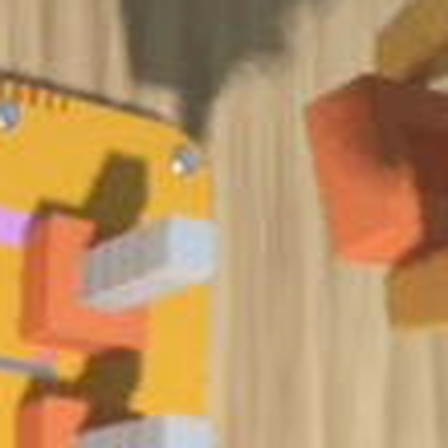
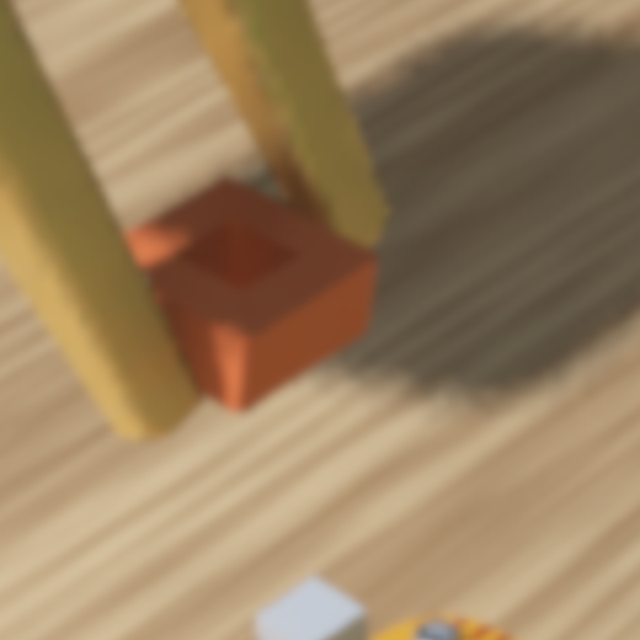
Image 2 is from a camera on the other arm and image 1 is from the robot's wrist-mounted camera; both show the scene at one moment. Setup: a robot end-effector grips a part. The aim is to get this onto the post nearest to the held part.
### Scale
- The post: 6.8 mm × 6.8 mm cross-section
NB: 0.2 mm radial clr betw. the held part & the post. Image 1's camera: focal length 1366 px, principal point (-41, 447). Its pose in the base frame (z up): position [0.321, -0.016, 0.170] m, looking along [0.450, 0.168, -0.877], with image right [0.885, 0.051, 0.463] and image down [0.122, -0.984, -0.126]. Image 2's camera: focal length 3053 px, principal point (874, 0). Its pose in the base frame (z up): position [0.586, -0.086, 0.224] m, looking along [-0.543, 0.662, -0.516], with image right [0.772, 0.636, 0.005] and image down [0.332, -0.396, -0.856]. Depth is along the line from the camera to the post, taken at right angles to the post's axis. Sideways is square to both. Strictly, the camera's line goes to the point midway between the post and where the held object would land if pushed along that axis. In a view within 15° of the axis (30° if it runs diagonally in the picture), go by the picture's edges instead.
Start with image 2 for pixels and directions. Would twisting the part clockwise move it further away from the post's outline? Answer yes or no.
No
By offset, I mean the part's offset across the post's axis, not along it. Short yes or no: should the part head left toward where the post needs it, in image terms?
No
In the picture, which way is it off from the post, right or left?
left
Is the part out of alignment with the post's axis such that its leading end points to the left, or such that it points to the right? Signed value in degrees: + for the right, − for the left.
-10.4
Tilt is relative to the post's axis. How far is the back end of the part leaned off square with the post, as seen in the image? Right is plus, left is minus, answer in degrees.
10.4°
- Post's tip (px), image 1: (192, 244)
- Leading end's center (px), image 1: (368, 191)
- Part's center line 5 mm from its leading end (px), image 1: (408, 171)
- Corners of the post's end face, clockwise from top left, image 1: (170, 212), (214, 223), (213, 275), (169, 265)
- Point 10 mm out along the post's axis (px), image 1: (243, 222)
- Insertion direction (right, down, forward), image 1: [-0.46, 0.13, 0.88]
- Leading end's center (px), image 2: (229, 331)
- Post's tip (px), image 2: (310, 613)
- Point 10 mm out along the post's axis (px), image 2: (300, 526)
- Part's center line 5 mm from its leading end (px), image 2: (234, 281)
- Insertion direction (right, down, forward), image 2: [-0.01, 0.86, 0.52]
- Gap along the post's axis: 32.1 mm
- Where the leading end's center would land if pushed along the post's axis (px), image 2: (267, 624)
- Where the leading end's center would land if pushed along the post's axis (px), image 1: (179, 267)
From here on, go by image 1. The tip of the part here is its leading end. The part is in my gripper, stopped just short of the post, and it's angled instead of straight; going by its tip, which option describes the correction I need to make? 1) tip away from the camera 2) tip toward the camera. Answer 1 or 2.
1
